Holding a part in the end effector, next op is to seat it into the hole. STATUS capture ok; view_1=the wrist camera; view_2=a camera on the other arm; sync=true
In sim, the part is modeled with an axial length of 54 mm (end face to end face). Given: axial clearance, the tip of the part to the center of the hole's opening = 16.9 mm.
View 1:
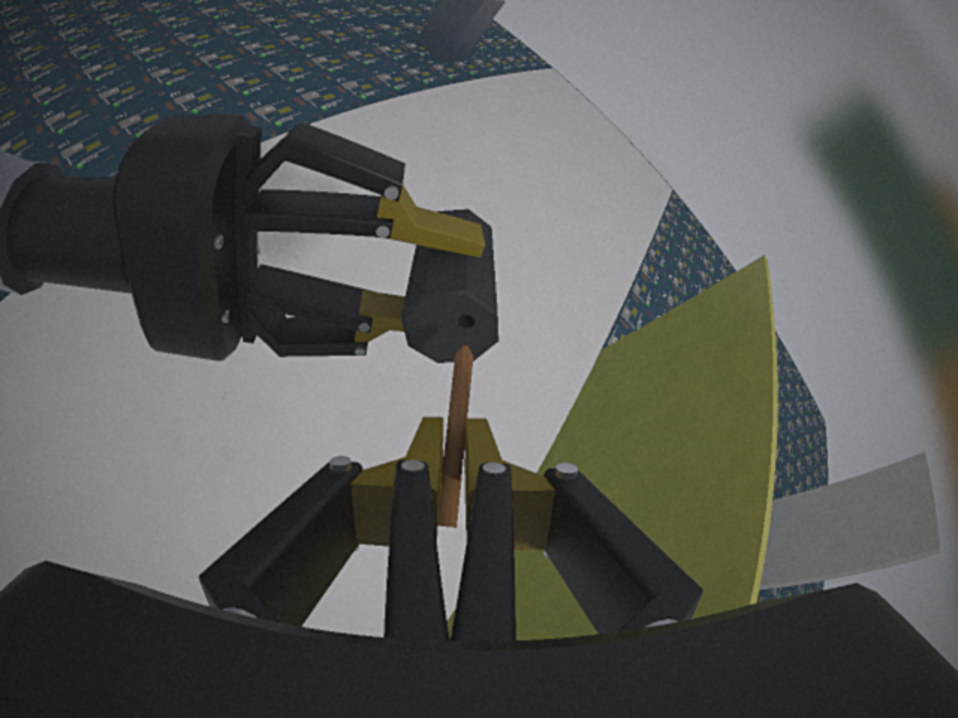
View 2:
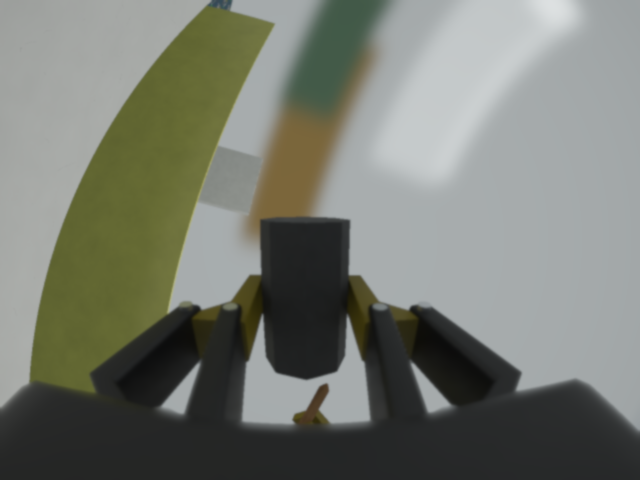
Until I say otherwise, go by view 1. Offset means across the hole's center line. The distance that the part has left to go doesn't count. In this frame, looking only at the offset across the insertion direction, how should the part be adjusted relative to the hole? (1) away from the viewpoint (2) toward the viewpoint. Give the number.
1
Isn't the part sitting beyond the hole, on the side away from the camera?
No
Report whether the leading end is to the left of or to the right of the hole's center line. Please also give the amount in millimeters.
0.2 mm left
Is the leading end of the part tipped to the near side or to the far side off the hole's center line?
Near side
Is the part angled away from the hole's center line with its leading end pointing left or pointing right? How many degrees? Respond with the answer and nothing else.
4.6° right
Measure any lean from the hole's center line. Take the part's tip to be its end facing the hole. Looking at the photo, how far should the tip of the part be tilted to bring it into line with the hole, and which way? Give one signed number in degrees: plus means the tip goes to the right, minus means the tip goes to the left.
-4.6°
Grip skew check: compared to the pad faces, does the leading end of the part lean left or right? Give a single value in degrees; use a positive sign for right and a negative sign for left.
4.1
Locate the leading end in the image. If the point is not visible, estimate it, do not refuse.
[465, 346]
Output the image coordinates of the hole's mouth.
[466, 321]
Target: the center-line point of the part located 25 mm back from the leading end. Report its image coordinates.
[456, 425]
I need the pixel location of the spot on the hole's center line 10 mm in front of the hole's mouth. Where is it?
[465, 341]
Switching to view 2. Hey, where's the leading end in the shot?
[326, 384]
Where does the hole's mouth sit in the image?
[318, 354]
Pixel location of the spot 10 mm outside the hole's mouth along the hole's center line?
[318, 371]
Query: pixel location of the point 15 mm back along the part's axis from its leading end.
[315, 404]
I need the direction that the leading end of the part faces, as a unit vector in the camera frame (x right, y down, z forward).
[0.38, -0.91, -0.13]
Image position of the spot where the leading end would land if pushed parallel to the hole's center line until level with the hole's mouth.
[327, 355]
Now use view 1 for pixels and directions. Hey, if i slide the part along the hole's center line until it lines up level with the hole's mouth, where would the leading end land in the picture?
[466, 311]
